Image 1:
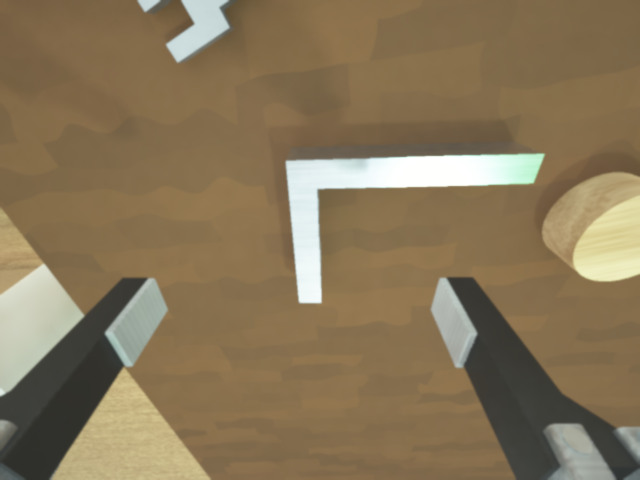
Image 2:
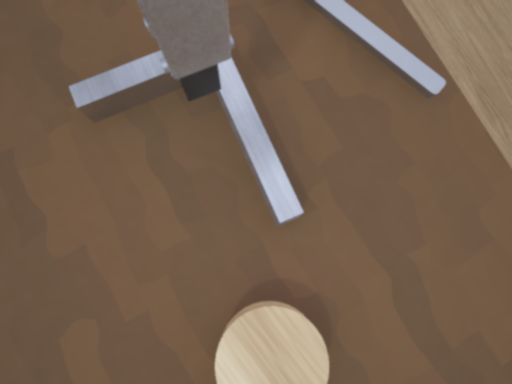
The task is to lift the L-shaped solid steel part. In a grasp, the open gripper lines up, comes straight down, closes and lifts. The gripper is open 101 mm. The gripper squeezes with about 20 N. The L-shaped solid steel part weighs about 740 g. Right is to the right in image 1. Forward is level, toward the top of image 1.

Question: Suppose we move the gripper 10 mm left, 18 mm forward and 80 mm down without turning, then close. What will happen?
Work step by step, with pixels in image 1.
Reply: Open fingertips: [203, 174] and [378, 173]
Their height above the table: 17 mm
Way in: a finger hits the L-shaped solid steel part at [381, 186].
Answer: A finger hits the L-shaped solid steel part on the way in.

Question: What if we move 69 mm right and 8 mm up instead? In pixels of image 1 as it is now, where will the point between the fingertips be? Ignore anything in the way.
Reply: [495, 312]

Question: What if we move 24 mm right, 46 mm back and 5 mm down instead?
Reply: [353, 359]

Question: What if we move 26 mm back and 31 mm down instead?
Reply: [304, 289]

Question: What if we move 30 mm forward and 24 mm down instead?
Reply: [299, 193]

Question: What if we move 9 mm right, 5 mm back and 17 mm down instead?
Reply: [322, 275]

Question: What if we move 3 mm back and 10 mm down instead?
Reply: [299, 282]

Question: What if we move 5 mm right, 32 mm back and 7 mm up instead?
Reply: [311, 363]
